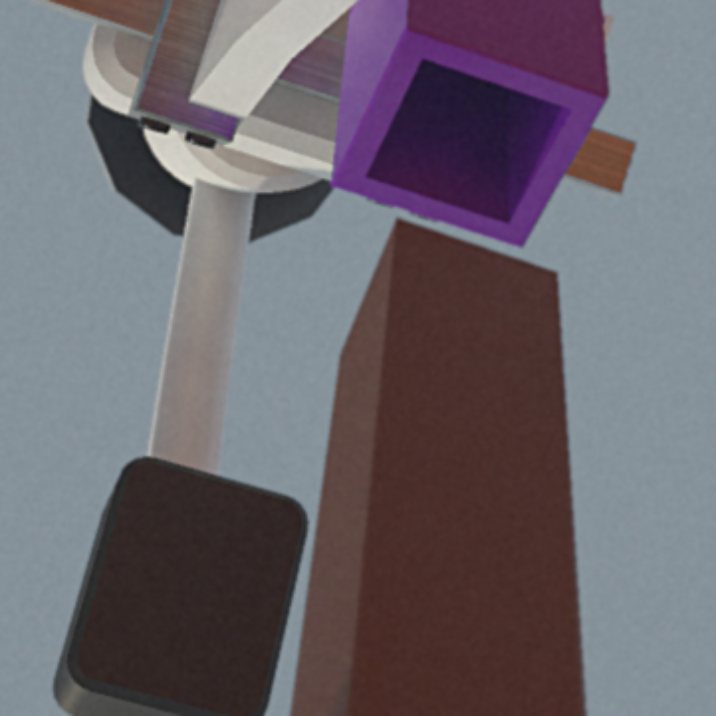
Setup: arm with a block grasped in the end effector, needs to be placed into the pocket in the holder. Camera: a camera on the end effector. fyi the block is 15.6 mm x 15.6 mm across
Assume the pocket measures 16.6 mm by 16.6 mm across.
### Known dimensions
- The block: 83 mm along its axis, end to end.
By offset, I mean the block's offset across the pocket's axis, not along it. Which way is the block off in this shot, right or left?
It's off to the left.
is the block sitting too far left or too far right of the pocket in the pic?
too far left
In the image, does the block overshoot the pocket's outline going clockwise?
No.
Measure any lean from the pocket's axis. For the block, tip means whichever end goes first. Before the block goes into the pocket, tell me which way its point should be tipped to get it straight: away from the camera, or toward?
Toward
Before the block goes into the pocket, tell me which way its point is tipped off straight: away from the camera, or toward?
Away
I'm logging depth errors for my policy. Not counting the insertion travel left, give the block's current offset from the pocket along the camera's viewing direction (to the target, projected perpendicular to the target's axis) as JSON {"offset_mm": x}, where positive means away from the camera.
{"offset_mm": -1}
